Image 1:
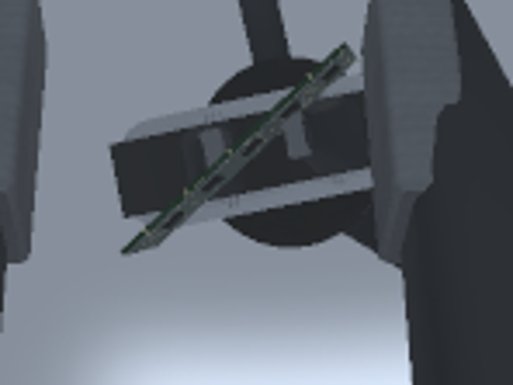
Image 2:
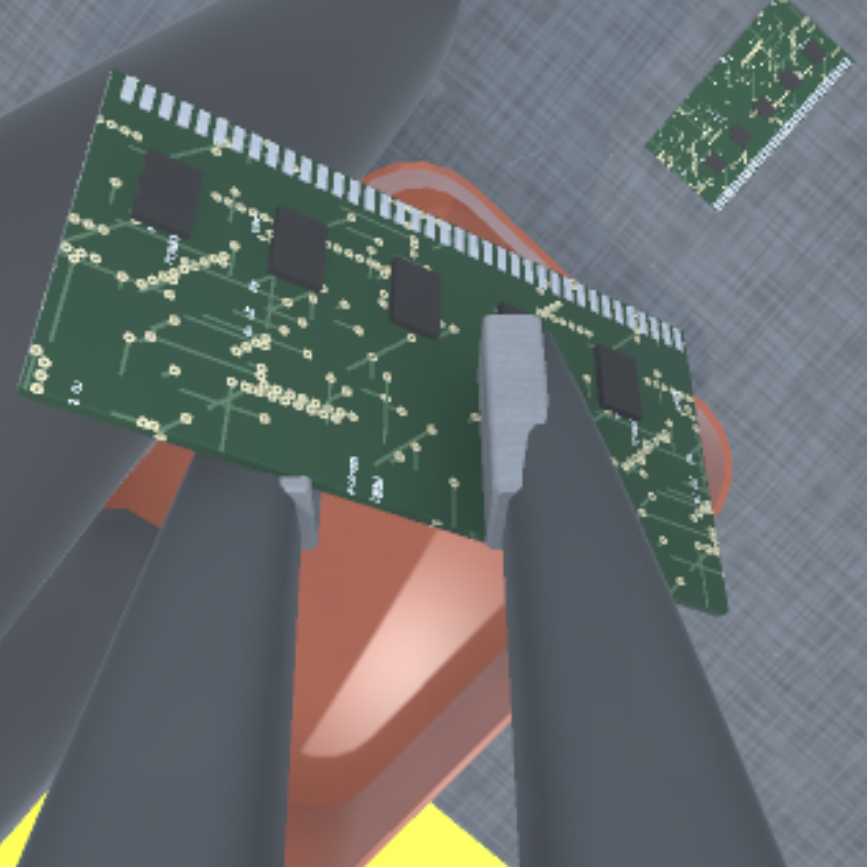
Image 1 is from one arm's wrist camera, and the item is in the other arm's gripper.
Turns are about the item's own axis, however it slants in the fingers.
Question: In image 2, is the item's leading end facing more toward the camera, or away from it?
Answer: Away
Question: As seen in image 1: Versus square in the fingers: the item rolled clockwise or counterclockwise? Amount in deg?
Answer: 31° counterclockwise
